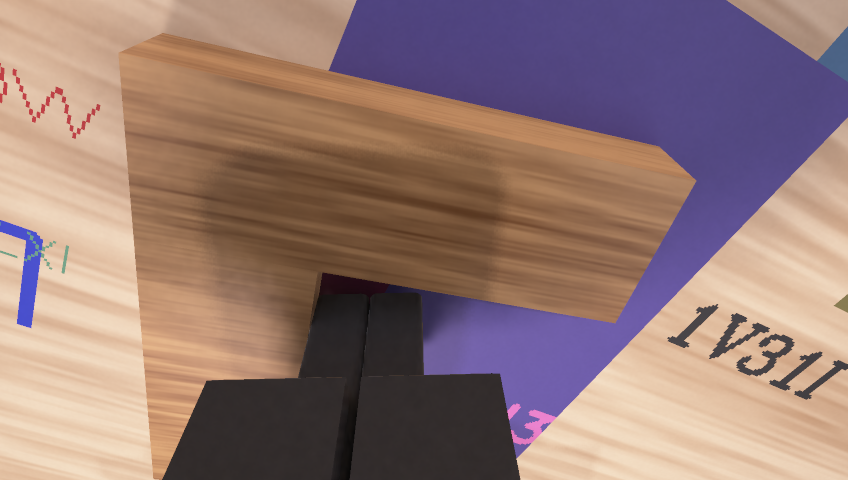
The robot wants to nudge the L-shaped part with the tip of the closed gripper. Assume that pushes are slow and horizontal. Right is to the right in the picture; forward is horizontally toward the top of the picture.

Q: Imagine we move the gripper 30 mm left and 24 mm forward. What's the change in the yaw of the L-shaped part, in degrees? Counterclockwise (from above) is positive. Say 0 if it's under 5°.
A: -21
